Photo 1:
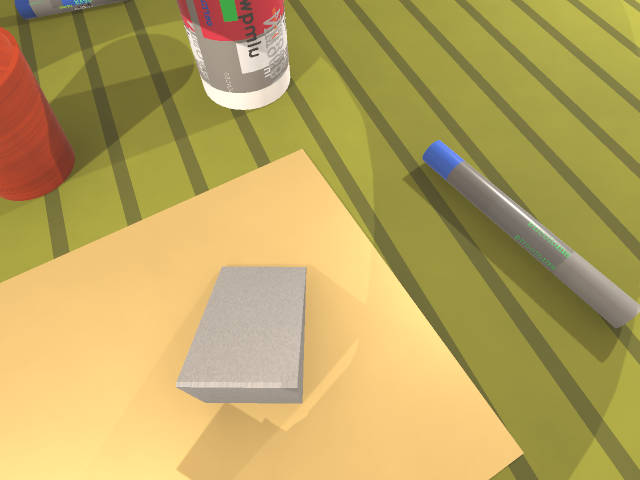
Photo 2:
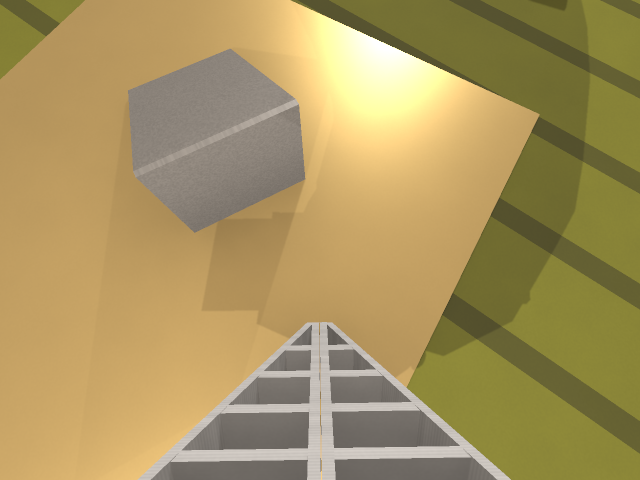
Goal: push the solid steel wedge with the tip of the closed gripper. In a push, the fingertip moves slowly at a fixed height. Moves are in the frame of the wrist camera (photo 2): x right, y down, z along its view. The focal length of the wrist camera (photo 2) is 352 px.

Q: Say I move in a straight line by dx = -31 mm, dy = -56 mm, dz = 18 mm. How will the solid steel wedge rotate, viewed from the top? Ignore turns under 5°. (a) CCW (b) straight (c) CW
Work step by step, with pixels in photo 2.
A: The push goes from [319, 340] to [237, 178].
In photo 2, it goes mostly up.
The center of mass is at [214, 132]. Projected to the push's height, it's at [220, 145].
The push's line passes through the center of mass.
Pushing up, through the center of mass, slides it with almost no turn.
Answer: b
